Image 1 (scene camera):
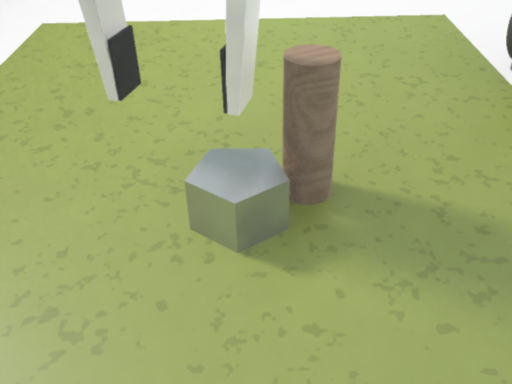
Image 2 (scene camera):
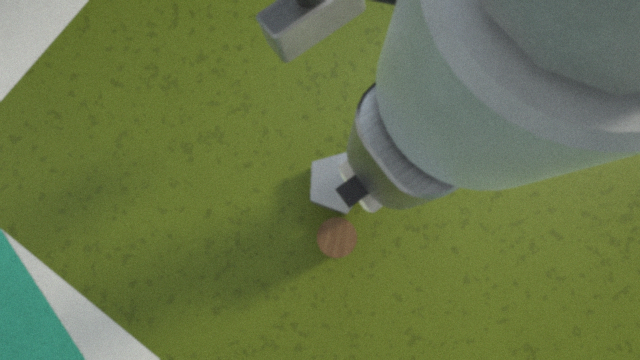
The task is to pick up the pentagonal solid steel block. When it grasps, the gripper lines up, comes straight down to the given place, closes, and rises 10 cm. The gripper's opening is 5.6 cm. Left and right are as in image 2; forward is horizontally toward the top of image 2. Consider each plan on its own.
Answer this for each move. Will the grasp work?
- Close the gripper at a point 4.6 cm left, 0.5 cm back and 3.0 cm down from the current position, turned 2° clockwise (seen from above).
Yes.
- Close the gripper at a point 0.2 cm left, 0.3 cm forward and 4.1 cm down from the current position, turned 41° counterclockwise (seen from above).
No.
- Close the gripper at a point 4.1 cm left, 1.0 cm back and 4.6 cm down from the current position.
Yes.
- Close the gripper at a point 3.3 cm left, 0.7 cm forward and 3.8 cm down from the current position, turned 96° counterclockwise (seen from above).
Yes.
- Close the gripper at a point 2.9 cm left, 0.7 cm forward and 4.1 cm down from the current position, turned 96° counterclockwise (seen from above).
Yes.
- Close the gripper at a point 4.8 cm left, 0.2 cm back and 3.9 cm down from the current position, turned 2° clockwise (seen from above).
Yes.
